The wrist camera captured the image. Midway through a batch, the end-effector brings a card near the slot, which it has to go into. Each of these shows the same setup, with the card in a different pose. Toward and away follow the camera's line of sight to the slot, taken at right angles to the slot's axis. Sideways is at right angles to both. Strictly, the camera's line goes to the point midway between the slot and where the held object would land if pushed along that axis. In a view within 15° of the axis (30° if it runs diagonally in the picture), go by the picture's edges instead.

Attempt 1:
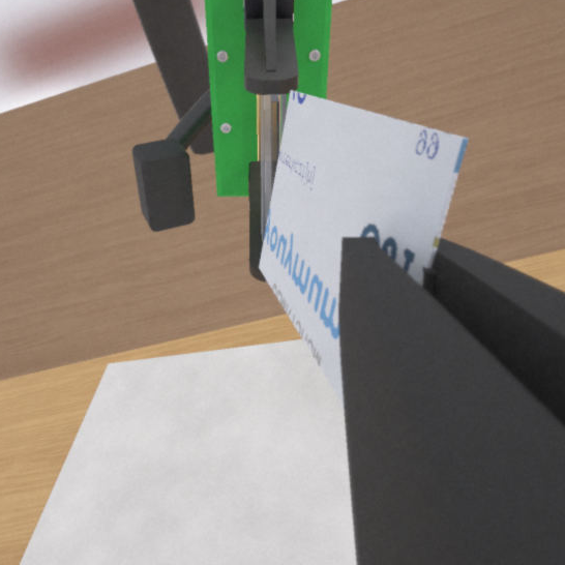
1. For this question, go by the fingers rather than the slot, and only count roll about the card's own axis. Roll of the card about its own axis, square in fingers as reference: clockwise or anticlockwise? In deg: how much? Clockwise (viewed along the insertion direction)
10° clockwise
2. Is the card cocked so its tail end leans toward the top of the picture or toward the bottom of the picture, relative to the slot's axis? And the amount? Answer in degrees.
0°
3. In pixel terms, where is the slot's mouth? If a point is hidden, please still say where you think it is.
(275, 194)
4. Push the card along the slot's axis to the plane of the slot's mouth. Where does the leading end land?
(274, 180)
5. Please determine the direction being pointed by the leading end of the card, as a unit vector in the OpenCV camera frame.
[-0.23, -0.35, 0.91]
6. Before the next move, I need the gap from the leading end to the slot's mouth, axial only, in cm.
0.40

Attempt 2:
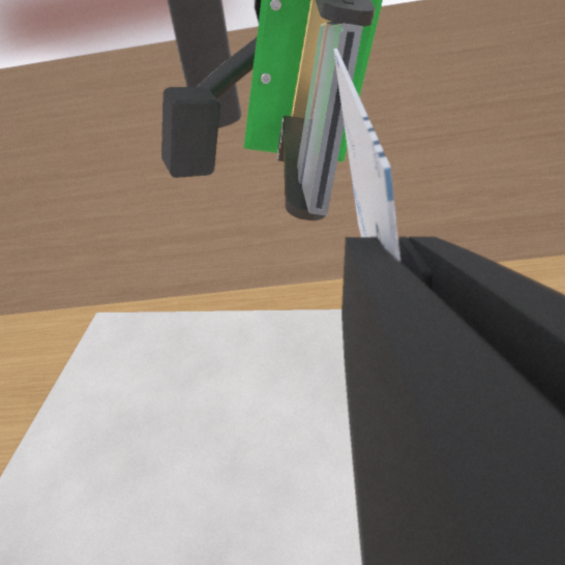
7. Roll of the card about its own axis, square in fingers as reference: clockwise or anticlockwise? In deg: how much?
12° anticlockwise
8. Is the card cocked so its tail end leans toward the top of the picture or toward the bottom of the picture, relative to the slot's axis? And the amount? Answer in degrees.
9° down
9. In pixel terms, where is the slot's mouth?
(334, 125)
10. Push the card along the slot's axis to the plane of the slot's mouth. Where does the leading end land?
(341, 135)
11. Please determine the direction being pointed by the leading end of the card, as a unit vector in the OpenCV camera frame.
[0.04, -0.51, 0.86]
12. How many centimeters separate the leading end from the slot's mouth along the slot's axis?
Unclear from nearly end-on: roughly 1.30 to 3.20 cm. A look from the side would settle it.

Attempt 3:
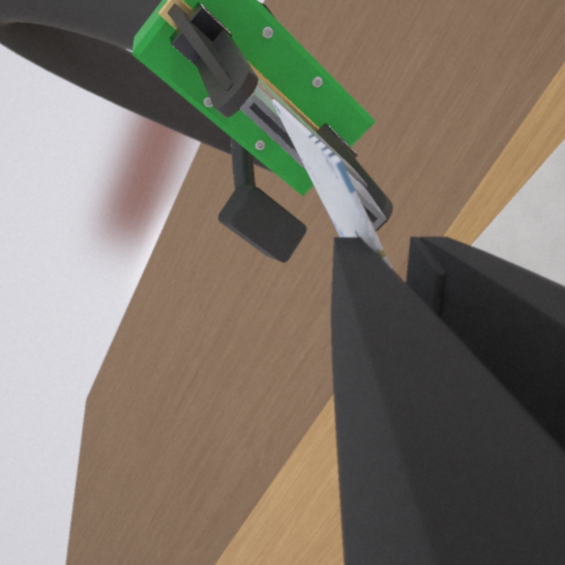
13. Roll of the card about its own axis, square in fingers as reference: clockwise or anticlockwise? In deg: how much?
27° anticlockwise
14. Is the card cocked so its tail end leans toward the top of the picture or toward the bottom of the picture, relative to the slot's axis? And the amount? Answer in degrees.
0°
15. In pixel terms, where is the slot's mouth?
(315, 165)
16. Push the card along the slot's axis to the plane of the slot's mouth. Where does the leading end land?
(311, 173)
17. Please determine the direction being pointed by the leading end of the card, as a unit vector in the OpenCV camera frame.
[-0.08, -0.36, 0.93]
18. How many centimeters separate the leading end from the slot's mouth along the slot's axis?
Unclear from nearly end-on: roughly 0.90 to 2.70 cm. A look from the side would settle it.

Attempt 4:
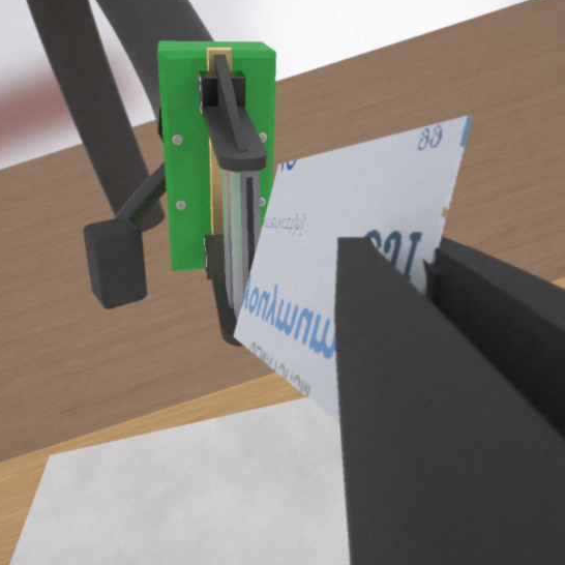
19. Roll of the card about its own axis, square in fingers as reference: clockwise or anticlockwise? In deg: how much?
16° clockwise
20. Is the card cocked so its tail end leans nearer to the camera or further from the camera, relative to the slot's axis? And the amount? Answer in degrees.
3° nearer
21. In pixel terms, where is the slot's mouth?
(251, 261)
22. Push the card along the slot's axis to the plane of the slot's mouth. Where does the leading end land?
(250, 240)
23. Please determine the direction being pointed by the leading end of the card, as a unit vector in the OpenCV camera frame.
[-0.30, -0.07, 0.95]
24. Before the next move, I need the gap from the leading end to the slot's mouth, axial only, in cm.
1.49

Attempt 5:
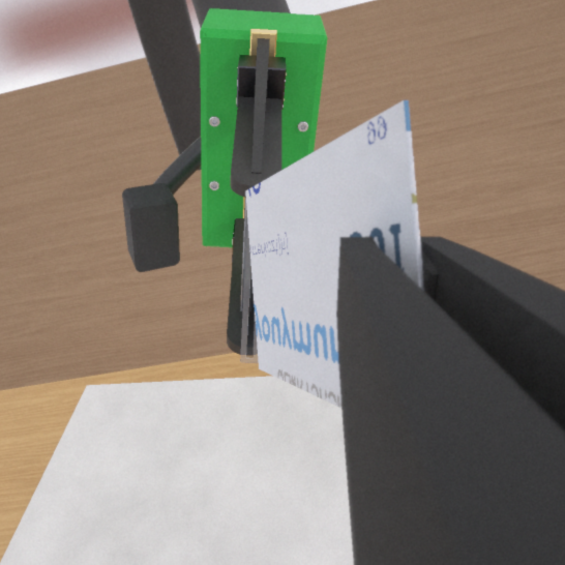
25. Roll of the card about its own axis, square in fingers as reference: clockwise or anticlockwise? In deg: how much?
4° anticlockwise
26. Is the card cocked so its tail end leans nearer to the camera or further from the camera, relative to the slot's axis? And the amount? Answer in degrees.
26° nearer
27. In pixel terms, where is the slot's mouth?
(253, 285)
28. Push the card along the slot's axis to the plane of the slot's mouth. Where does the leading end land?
(254, 265)
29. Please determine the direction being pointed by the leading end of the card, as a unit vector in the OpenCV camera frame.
[-0.31, 0.05, 0.95]
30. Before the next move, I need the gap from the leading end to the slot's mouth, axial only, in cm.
1.09

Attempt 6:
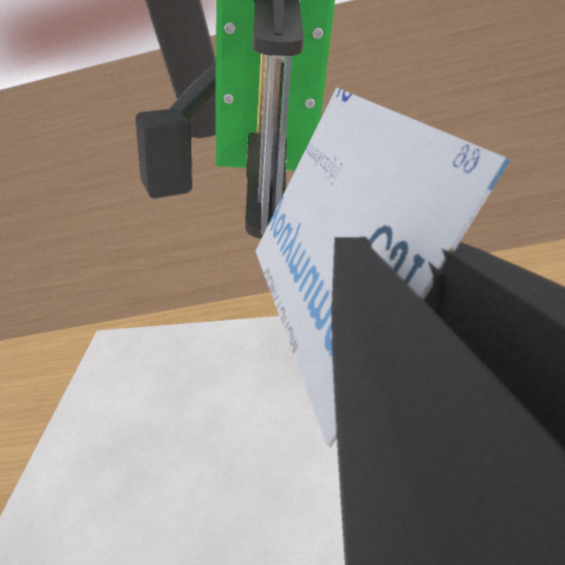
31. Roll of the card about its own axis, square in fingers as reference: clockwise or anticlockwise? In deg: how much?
26° clockwise
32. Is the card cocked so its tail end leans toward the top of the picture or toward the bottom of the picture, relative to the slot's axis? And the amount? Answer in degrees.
2° down
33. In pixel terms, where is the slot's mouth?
(275, 150)
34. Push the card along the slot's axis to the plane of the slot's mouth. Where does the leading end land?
(291, 159)
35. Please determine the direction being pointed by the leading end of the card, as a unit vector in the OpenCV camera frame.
[-0.15, -0.39, 0.91]
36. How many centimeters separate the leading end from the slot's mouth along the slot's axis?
Unclear from nearly end-on: roughly 1.80 to 3.70 cm. A look from the side would settle it.

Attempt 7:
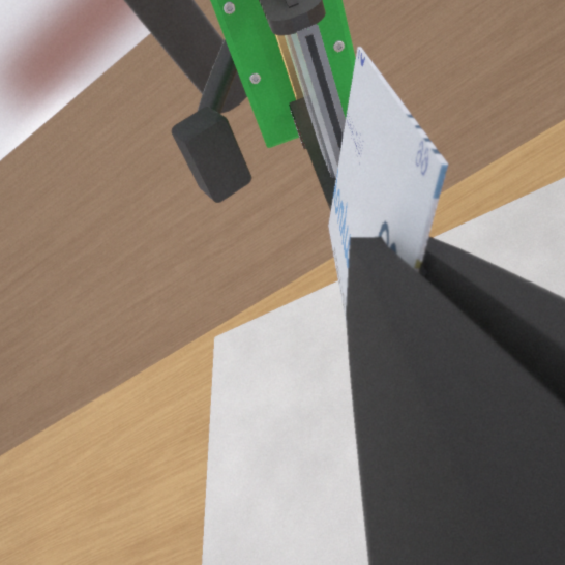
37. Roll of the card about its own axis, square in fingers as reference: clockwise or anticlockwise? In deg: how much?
5° clockwise
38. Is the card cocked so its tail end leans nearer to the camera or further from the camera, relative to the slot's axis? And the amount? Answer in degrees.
1° further
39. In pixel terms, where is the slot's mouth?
(336, 128)
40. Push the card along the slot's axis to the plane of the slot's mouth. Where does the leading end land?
(339, 137)
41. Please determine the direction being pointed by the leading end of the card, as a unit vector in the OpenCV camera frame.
[0.03, -0.51, 0.86]
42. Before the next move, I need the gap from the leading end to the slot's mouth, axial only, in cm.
0.67

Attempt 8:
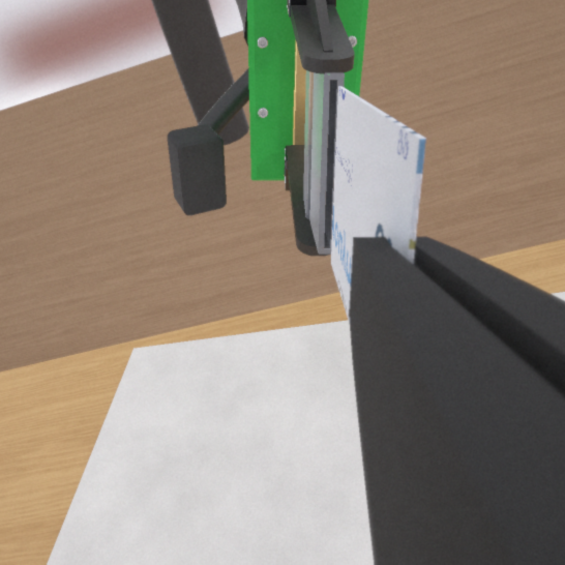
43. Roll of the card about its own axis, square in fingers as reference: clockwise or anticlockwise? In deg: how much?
0°
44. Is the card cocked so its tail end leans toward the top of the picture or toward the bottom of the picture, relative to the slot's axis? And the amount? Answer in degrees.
0°
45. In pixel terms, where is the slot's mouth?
(330, 169)
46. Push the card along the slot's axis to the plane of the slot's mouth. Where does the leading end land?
(330, 169)
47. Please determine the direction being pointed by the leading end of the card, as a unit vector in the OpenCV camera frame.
[0.01, -0.37, 0.93]
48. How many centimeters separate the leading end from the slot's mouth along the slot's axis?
Unclear from nearly end-on: roughly 1.20 to 3.10 cm. A look from the side would settle it.
